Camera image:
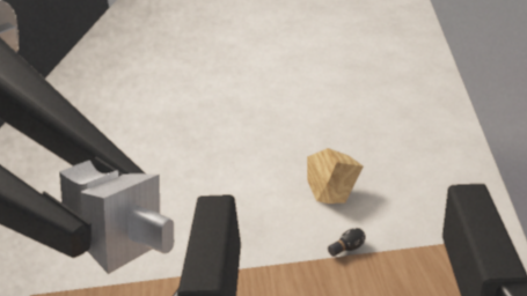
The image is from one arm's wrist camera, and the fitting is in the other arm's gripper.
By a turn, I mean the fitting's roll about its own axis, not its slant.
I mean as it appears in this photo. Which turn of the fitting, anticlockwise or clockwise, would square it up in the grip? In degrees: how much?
13° anticlockwise

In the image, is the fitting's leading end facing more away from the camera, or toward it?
Toward

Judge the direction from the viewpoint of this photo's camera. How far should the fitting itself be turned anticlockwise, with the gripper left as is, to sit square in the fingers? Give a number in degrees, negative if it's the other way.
13
